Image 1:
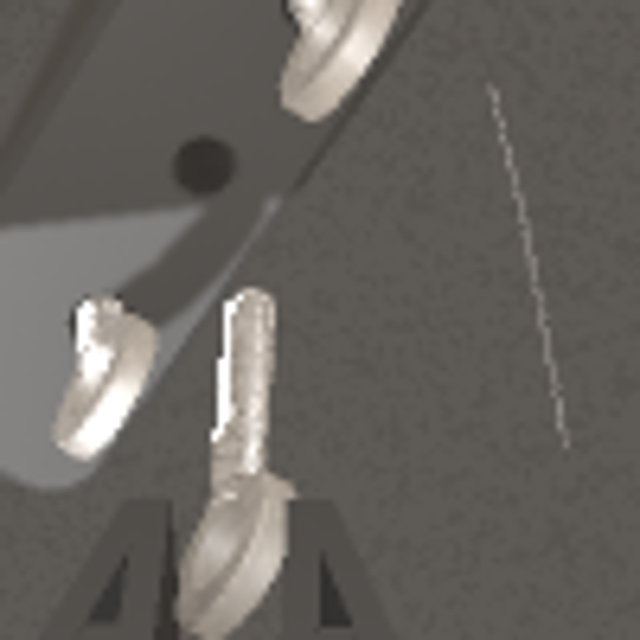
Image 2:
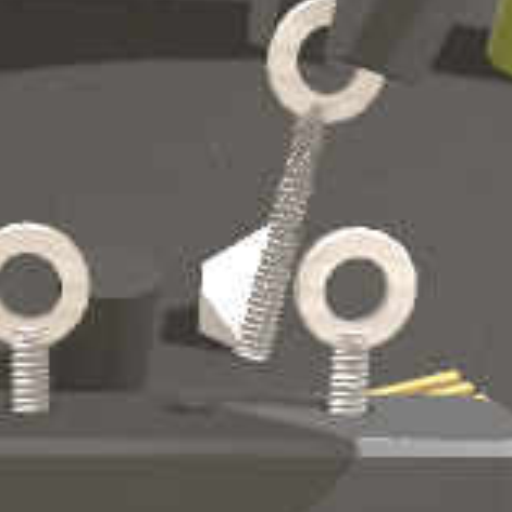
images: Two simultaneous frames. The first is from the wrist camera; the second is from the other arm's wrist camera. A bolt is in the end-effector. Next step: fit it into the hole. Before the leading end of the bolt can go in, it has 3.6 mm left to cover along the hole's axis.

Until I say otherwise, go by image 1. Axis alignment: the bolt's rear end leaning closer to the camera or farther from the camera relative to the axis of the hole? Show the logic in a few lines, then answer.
If it were straight, the bolt would be seen about 24° from end-on
It's seen about 33° from end-on
Its rear end leans 33 - 24 = 9° farther from the camera, so its leading end points closer to the camera
=> farther
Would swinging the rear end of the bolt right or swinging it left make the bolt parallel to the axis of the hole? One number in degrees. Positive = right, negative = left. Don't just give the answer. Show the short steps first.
Leading end at [251, 306]
30 mm back along its center line: [233, 540]
If it were straight, that would be at [291, 480]
The difference has a component of 70.3 px left
At about 14.54 px/mm, that's 70.3 / 14.54 = 4.8 mm
Its rear end leans asin(4.8 / 30) = 9° that way, so its leading end points right
=> 9
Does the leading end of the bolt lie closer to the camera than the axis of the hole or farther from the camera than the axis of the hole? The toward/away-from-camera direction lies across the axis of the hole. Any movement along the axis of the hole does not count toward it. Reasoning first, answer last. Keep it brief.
Image 1: leading end at [251, 306], hole at [205, 169]
Image 2: leading end at [250, 356], hole at [190, 406]
Let g be the gap along the axis, d the offset away from image 1's camera, and s the offset to the right in image 1
s ≈ 1.3 mm
In image 1 it looks 11.9 mm out along the axis: 0.32 g + 0.95 d - 0.01 s = 11.9
In image 2 it looks 5.7 mm out along the axis: 0.97 g + 0.17 d + 0.15 s = 5.7
Solving: g = 3.7 mm, d = 11.3 mm
=> farther
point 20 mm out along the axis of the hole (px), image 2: [195, 207]
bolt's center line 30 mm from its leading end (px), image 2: [324, 73]
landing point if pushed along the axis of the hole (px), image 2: [249, 388]
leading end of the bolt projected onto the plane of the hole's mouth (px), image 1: [247, 290]
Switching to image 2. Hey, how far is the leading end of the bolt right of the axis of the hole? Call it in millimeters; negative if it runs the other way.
6.2
